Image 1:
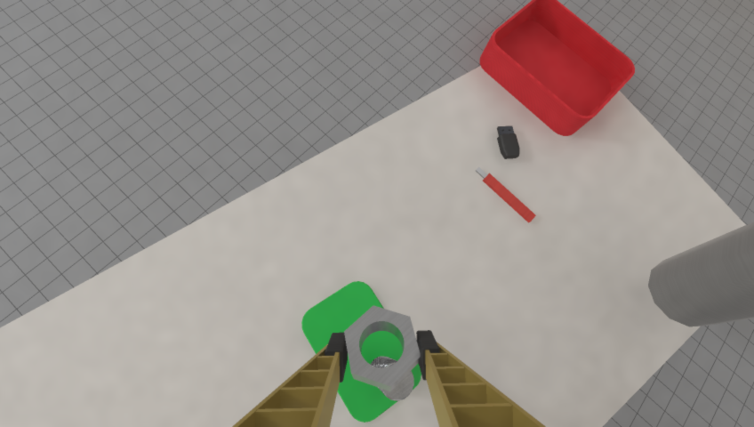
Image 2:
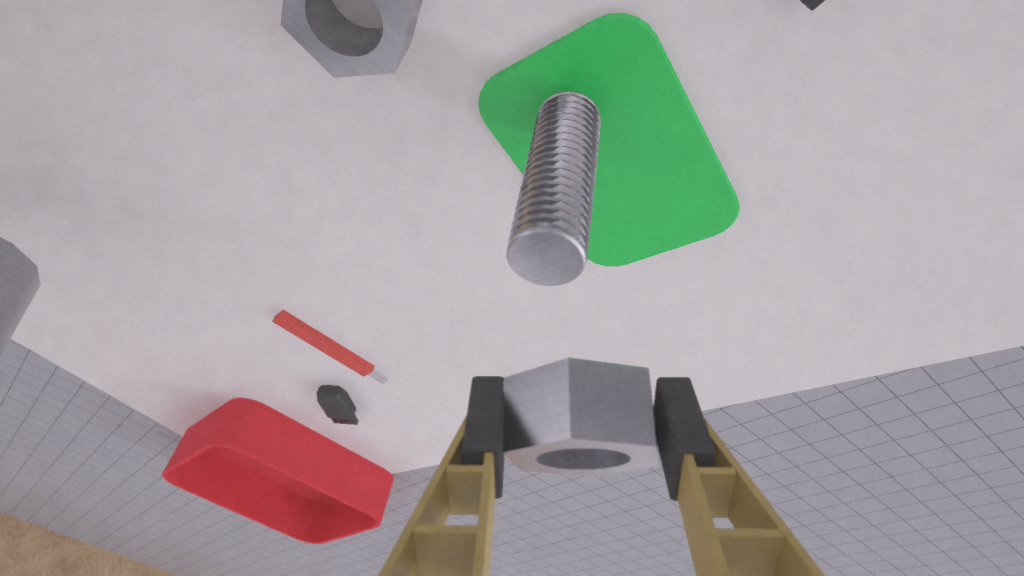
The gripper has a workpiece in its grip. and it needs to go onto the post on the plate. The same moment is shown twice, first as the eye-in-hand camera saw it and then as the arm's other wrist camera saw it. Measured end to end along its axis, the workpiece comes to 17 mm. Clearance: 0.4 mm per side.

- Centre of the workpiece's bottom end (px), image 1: (381, 351)
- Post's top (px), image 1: (397, 381)
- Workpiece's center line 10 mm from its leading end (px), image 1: (381, 347)
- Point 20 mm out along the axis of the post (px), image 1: (403, 386)
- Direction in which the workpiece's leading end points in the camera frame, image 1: [0.02, 0.54, 0.84]
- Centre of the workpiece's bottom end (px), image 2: (580, 385)
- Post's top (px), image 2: (545, 260)
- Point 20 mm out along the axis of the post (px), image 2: (535, 324)
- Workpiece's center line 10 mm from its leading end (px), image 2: (581, 428)
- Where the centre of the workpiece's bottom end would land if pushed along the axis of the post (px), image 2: (587, 309)
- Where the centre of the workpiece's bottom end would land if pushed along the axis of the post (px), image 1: (376, 349)

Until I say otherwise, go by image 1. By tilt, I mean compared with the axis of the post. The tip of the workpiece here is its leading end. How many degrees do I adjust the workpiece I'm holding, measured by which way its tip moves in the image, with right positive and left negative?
-7°

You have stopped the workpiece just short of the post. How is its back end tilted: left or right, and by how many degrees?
Left, 7°

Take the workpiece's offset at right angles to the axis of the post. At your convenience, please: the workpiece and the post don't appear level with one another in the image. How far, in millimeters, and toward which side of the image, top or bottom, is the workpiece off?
Toward the top, 16.3 mm

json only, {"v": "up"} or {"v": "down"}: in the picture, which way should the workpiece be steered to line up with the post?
{"v": "down"}

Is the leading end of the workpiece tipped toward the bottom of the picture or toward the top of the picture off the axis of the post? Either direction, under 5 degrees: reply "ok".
Down

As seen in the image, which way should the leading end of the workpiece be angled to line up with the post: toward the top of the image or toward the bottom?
top

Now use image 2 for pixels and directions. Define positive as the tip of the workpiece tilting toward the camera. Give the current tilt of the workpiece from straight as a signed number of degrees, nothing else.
14

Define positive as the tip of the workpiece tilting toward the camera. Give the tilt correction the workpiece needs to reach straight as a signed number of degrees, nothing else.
-14

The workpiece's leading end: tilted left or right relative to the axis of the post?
Left

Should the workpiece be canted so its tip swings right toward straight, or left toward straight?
Right
